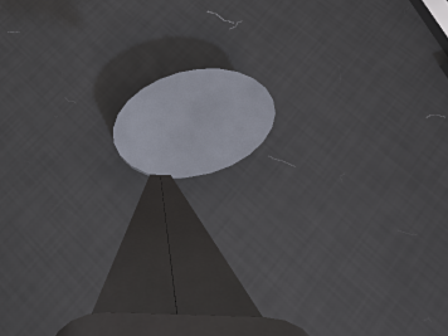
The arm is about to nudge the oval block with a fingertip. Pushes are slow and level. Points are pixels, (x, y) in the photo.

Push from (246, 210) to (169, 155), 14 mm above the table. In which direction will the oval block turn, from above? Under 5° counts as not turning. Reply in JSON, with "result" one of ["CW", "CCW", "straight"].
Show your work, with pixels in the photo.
In the photo, it goes mostly left.
The center of mass is at (190, 125).
The push's line passes below the center of mass.
Pushing left, below the center of mass, turns it clockwise.
Answer: {"result": "CW"}
